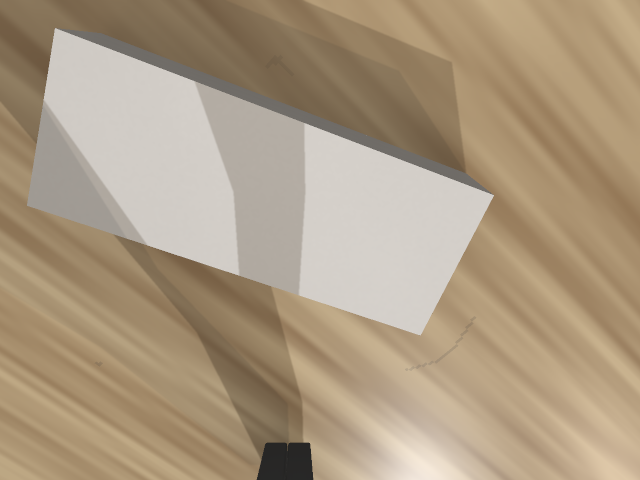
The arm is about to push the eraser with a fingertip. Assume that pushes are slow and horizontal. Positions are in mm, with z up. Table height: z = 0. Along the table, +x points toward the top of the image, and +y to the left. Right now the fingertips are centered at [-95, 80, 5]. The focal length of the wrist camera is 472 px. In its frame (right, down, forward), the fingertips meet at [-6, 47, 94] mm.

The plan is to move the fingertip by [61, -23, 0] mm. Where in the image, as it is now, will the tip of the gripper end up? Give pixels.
[430, 175]

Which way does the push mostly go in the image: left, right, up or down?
up

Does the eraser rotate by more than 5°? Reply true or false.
true
